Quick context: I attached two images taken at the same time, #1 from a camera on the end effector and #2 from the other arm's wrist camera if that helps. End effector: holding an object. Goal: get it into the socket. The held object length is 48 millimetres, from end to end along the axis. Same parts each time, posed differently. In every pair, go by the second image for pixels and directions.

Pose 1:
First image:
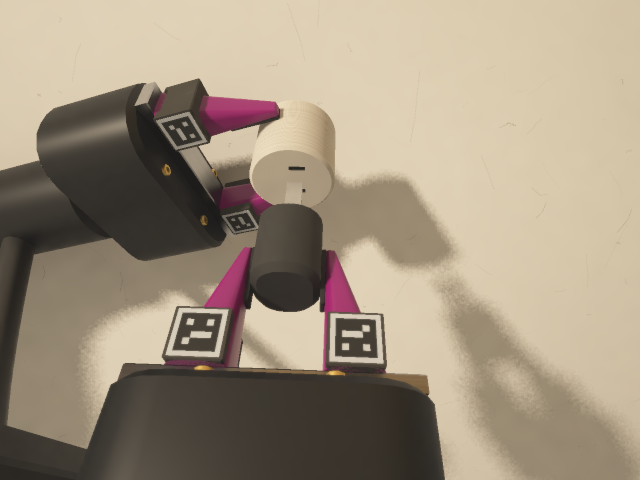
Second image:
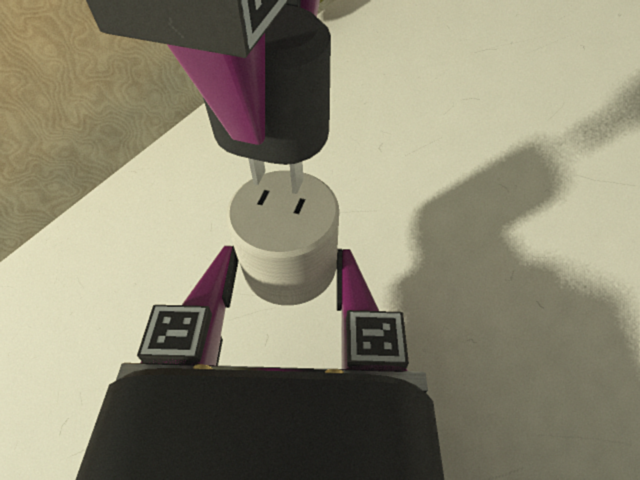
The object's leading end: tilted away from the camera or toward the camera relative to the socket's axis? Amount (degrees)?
0°

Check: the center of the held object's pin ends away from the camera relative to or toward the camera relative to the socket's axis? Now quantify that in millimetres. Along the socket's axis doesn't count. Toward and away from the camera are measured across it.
0.0 mm

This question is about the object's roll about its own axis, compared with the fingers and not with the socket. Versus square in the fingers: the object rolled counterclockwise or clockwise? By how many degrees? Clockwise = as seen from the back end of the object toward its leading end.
0°
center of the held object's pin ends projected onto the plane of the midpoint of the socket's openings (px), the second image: (281, 201)

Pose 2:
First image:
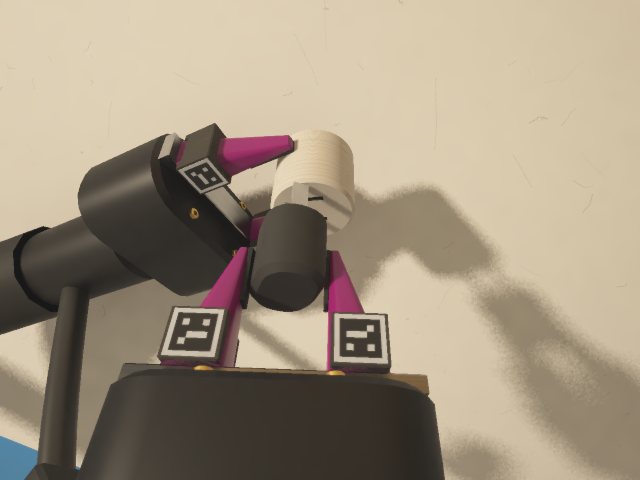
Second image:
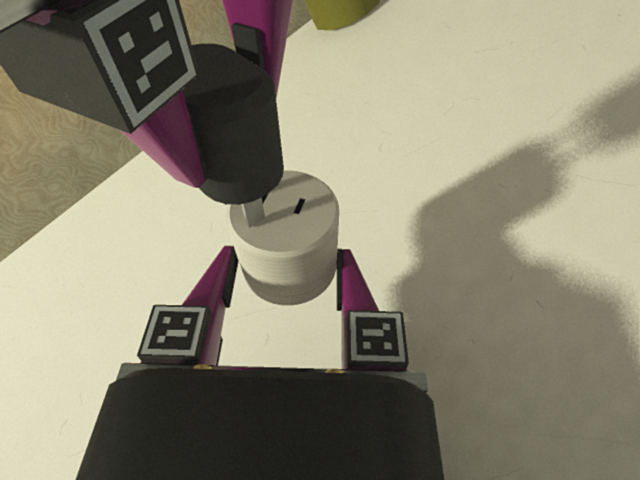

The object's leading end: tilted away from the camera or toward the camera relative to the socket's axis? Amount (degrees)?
0°

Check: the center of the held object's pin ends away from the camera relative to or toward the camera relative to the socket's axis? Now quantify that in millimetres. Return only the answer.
toward, 1.3 mm

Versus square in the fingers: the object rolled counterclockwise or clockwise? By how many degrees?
clockwise, 20°
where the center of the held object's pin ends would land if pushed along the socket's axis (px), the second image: (244, 211)

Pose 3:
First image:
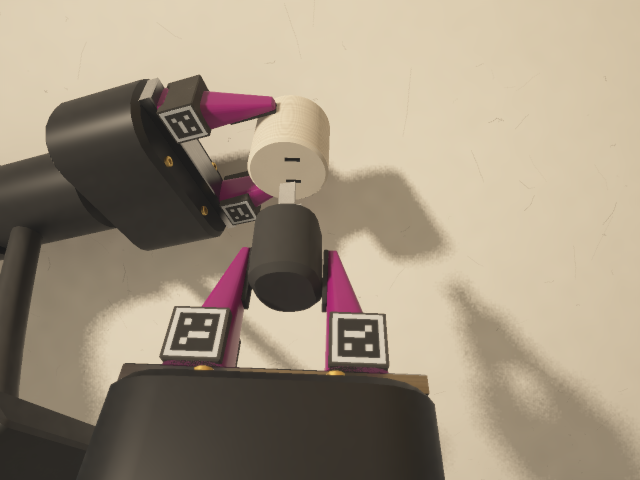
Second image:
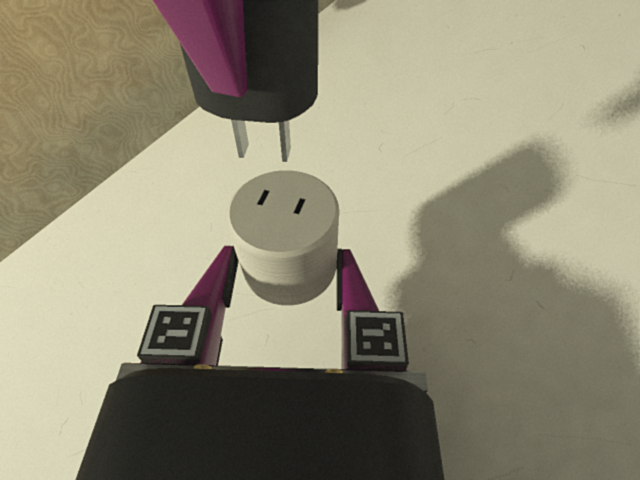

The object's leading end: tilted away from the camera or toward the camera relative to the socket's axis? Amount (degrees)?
toward, 2°

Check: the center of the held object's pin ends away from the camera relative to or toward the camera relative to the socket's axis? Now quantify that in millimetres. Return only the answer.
away, 2.6 mm

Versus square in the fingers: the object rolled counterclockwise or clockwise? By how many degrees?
counterclockwise, 10°
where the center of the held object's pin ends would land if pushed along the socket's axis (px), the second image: (272, 197)

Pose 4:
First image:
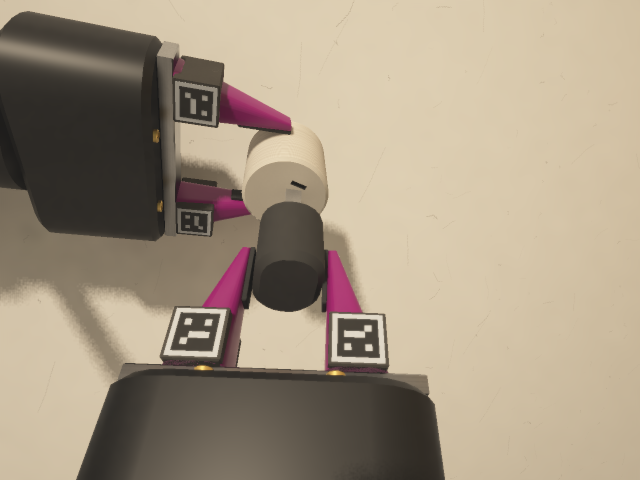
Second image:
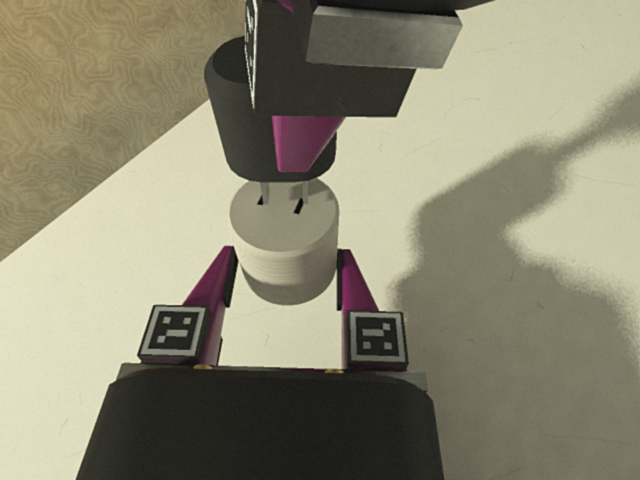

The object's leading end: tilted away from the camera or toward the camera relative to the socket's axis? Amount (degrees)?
away, 1°

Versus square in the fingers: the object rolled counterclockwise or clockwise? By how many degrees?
clockwise, 10°
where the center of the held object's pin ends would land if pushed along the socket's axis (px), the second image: (286, 201)
